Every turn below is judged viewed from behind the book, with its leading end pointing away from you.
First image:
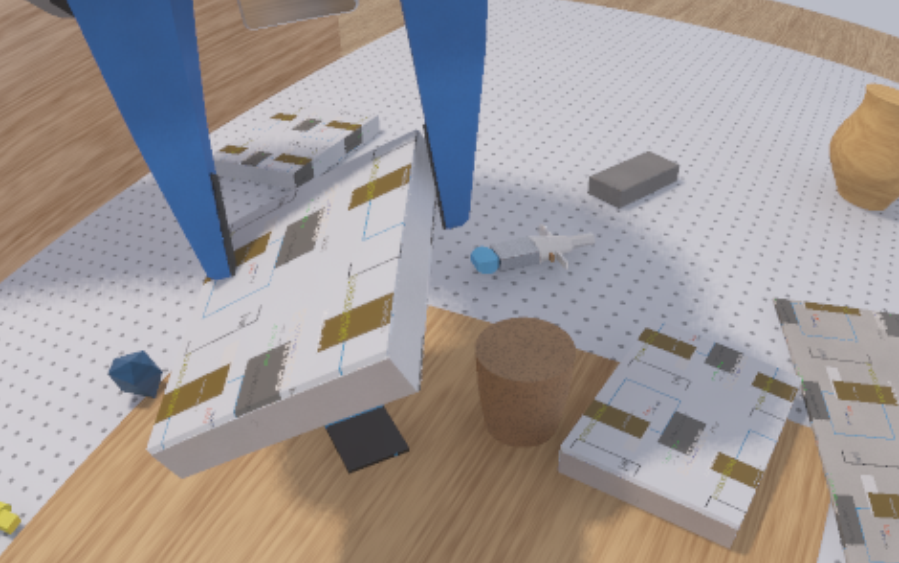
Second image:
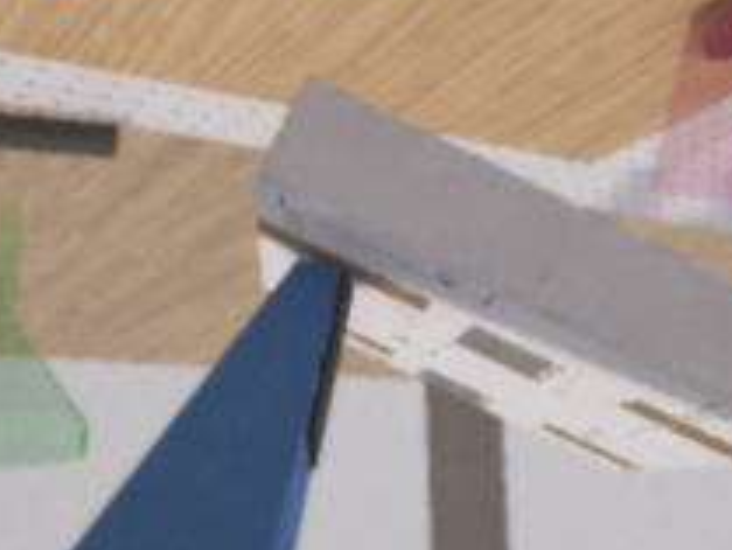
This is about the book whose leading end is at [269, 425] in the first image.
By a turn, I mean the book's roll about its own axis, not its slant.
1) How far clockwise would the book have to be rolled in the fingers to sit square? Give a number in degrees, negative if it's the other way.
-21
